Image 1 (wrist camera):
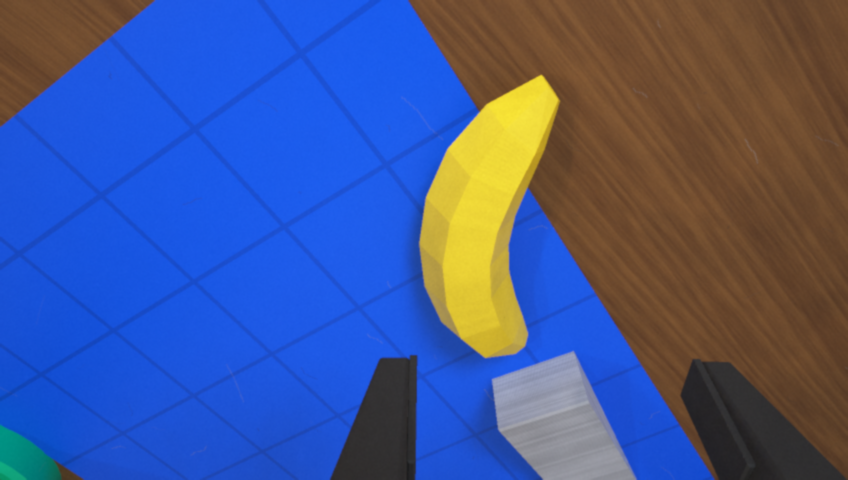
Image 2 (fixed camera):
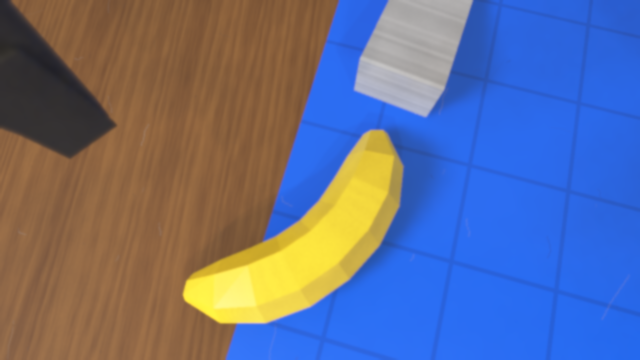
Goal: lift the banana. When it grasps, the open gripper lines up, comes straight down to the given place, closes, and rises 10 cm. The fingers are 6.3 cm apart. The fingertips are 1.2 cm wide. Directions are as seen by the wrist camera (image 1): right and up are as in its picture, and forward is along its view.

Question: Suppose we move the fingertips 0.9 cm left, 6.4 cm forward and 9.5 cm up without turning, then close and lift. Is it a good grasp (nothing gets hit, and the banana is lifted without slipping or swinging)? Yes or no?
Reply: No
